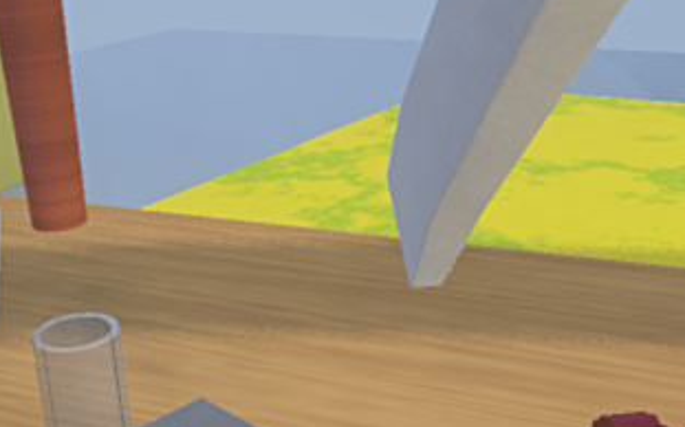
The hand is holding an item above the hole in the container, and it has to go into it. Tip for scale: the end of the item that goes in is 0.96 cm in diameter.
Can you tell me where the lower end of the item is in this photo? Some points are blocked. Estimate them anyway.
[59, 222]
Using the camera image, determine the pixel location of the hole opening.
[75, 331]
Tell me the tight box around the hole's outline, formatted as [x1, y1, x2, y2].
[40, 316, 111, 347]
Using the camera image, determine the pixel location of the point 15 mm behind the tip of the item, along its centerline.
[44, 117]
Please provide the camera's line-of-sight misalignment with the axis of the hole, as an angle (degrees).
65°
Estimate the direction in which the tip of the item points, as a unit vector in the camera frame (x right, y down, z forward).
[0.09, 0.94, 0.32]
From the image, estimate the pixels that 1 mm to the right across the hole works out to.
6.6
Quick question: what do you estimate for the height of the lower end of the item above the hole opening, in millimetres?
20.2 mm
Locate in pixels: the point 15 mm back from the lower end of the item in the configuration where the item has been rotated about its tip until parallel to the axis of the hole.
[44, 117]
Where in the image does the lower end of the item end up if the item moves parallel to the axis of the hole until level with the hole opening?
[79, 353]
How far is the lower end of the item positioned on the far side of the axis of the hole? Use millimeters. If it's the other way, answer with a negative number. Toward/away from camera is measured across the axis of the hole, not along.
-7.6
